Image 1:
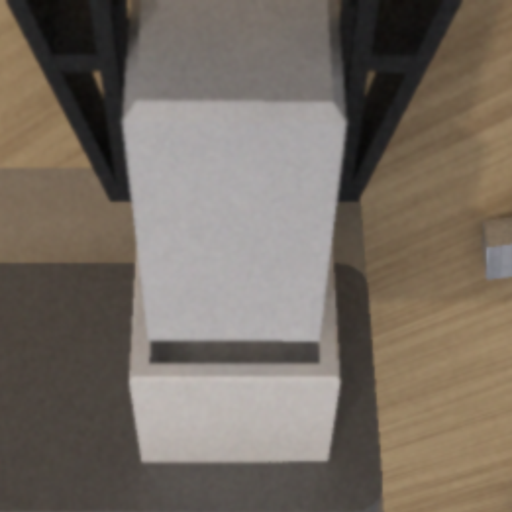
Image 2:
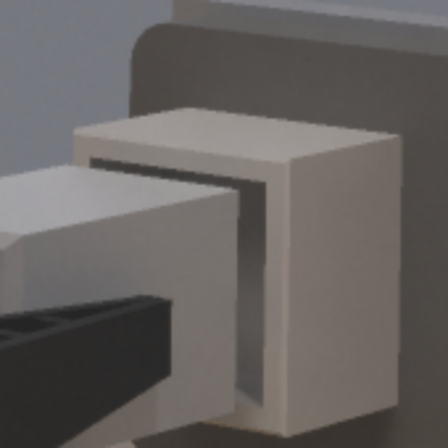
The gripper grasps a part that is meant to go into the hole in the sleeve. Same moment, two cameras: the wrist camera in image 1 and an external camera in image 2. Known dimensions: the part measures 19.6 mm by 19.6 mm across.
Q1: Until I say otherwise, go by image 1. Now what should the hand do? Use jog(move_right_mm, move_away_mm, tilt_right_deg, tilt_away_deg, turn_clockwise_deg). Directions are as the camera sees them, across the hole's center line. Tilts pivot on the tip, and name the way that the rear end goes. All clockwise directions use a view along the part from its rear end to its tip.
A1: jog(0.1, 0.1, 0, 0, 0)
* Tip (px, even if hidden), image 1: (233, 281)
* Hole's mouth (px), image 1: (234, 297)
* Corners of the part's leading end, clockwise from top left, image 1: (163, 227), (303, 227), (308, 339), (159, 338)
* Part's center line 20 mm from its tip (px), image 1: (234, 143)
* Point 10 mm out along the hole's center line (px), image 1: (234, 236)
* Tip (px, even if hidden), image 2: (157, 284)
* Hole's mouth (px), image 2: (175, 280)
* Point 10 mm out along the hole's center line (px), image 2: (106, 297)
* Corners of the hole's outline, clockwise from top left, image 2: (89, 157), (266, 182), (263, 408), (86, 376)
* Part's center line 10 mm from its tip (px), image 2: (87, 300)
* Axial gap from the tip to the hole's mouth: 3 mm
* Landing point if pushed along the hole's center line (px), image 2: (176, 280)
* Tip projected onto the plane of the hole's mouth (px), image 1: (233, 297)
